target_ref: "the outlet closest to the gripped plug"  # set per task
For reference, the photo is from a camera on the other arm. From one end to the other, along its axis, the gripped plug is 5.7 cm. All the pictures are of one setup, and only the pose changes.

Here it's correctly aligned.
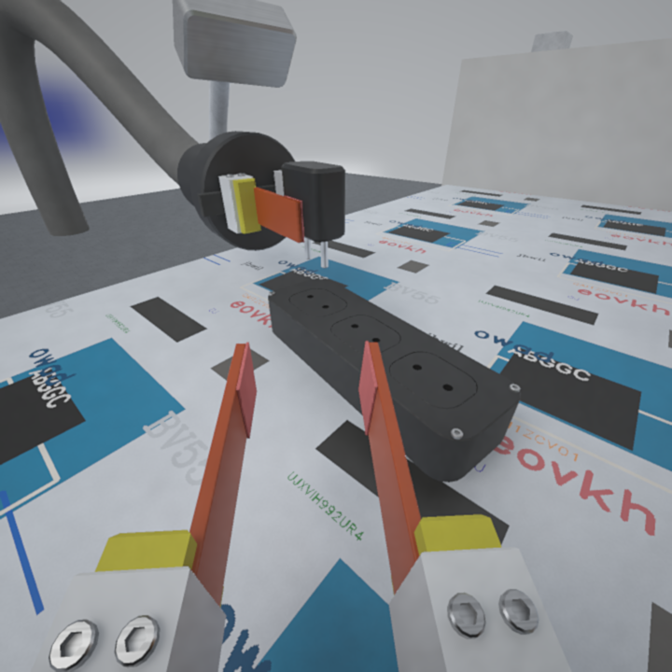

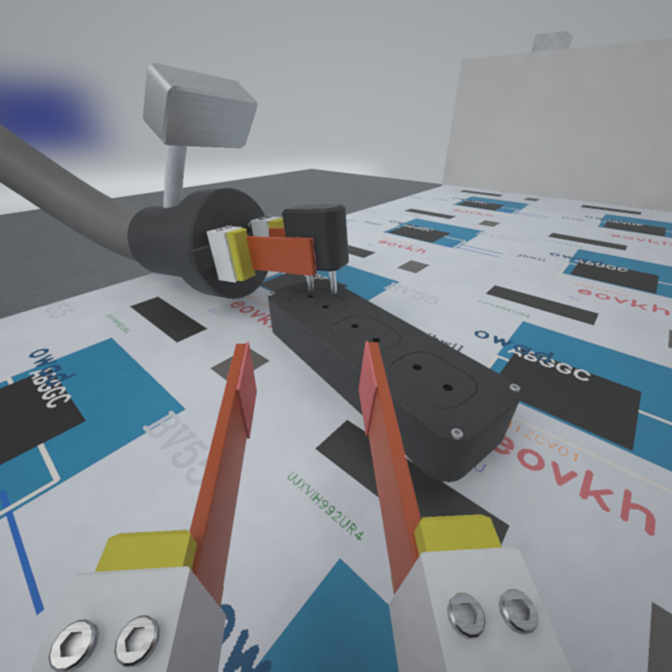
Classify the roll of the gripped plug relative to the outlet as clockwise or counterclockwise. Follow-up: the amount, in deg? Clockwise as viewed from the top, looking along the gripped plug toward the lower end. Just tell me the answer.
counterclockwise, 24°
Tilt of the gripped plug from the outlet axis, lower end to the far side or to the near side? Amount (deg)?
near side, 6°
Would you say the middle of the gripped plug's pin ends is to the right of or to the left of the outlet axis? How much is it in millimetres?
right, 3 mm
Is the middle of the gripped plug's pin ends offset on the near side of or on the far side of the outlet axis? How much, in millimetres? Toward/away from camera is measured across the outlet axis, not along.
far side, 6 mm
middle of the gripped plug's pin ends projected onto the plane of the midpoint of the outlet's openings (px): (322, 297)

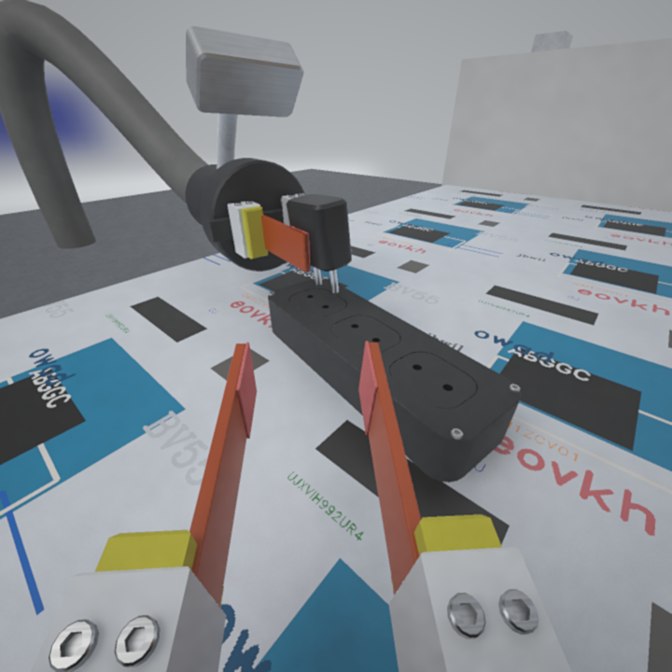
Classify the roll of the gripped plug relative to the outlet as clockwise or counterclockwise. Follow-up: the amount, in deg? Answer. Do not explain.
0°
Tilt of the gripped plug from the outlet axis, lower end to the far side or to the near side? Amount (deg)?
near side, 1°
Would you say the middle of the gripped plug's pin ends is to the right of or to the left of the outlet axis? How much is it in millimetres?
right, 7 mm
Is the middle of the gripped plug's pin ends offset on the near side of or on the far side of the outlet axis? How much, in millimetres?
near side, 2 mm
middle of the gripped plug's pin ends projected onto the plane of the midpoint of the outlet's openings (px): (327, 302)

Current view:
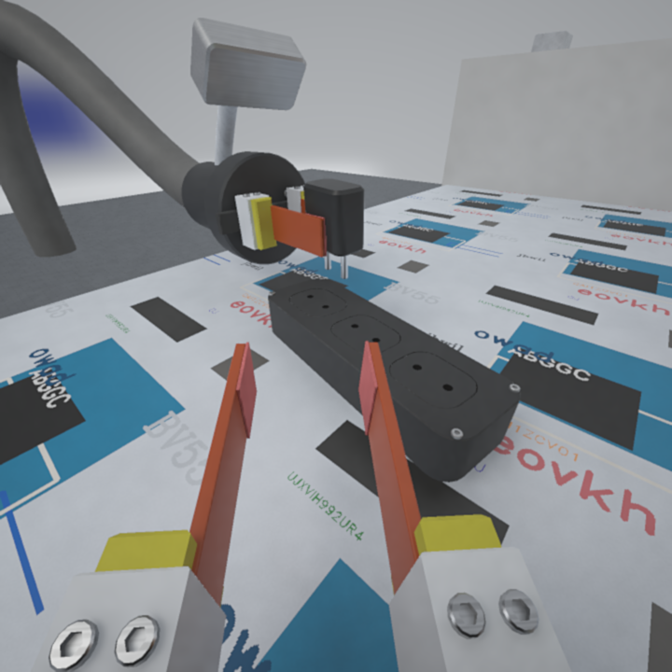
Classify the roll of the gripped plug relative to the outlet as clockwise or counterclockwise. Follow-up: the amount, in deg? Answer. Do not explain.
clockwise, 1°
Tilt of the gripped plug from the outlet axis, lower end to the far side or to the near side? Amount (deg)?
far side, 1°
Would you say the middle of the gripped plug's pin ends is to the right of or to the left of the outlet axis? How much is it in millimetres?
right, 13 mm
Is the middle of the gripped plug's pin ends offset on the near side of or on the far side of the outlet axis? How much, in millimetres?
far side, 8 mm
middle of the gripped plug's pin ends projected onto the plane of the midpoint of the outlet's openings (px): (336, 295)

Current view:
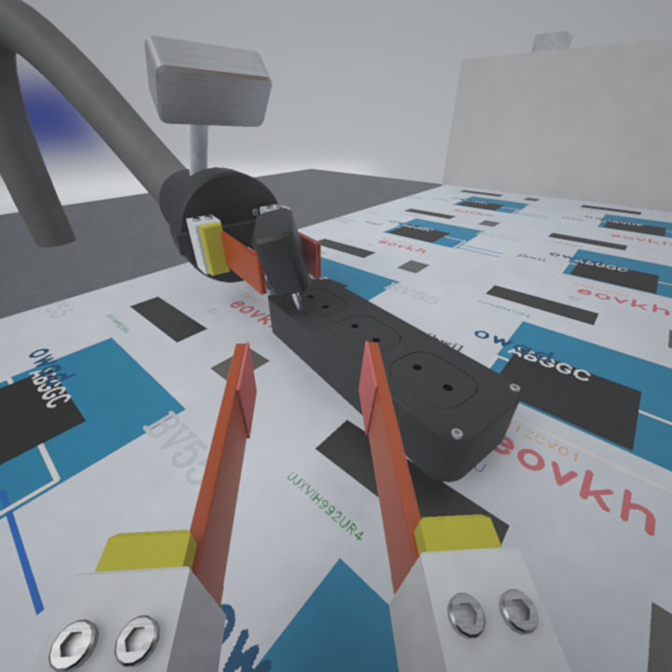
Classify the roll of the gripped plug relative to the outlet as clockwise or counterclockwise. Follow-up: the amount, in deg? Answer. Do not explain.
clockwise, 31°
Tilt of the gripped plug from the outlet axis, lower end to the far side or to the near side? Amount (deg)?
far side, 8°
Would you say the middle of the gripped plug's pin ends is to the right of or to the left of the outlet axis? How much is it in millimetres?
left, 11 mm
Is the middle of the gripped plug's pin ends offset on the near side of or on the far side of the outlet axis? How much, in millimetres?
near side, 6 mm
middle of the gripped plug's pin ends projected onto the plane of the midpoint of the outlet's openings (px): (301, 306)

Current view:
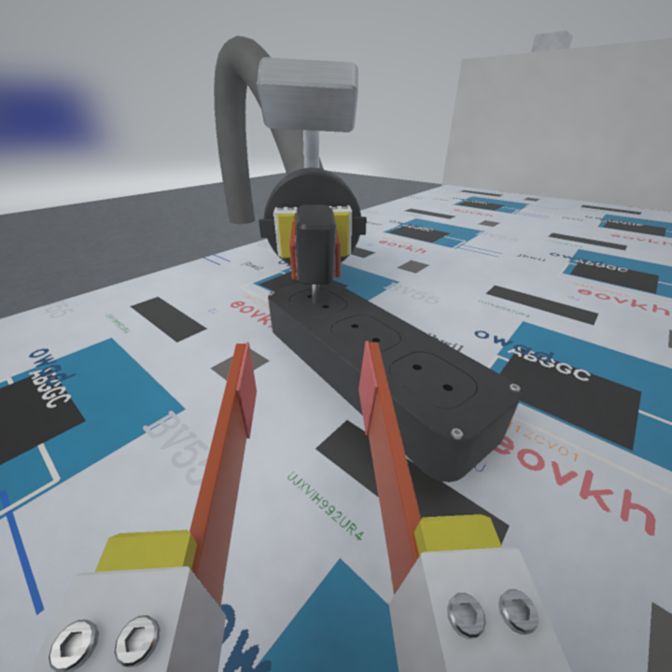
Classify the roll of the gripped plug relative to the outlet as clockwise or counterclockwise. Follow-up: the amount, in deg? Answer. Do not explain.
clockwise, 33°
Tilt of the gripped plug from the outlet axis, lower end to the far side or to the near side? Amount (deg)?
far side, 5°
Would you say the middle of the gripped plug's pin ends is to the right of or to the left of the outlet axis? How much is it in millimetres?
left, 2 mm
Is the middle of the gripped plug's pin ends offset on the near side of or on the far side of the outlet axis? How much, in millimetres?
far side, 5 mm
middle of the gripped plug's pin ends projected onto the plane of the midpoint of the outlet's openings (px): (315, 298)

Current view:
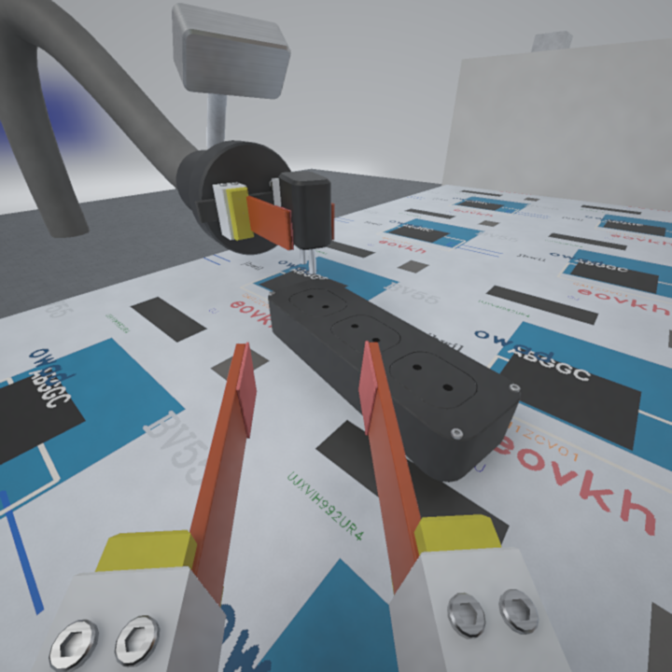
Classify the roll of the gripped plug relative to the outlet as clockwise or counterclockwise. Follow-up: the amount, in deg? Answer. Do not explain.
clockwise, 14°
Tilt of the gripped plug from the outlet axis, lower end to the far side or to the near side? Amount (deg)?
0°
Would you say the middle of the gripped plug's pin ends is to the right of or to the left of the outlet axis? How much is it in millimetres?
left, 5 mm
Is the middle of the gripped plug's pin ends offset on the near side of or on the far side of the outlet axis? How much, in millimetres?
far side, 7 mm
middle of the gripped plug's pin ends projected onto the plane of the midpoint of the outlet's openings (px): (309, 297)

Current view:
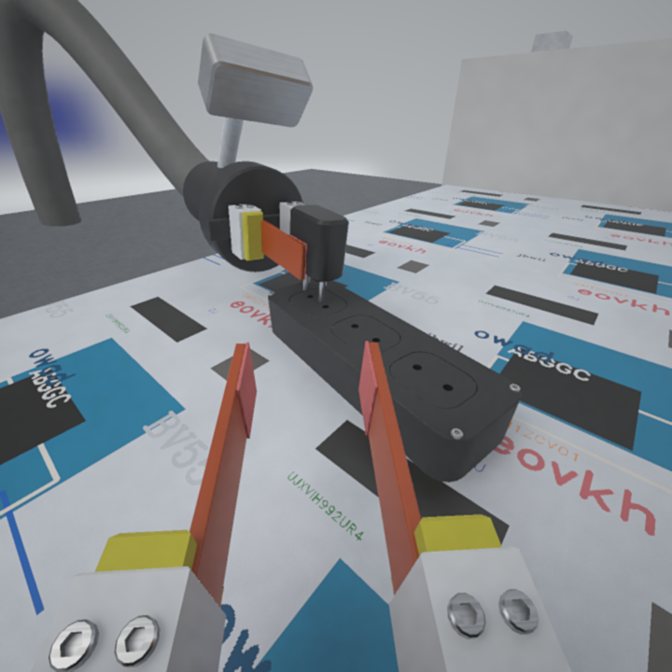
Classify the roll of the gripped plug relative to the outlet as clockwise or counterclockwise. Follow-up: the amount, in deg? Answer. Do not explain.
0°
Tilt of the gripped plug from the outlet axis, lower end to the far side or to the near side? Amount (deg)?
far side, 1°
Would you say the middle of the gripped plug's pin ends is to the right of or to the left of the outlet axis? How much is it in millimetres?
left, 3 mm
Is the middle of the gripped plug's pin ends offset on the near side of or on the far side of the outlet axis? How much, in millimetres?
far side, 5 mm
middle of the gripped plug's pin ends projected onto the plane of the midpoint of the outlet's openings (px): (313, 298)
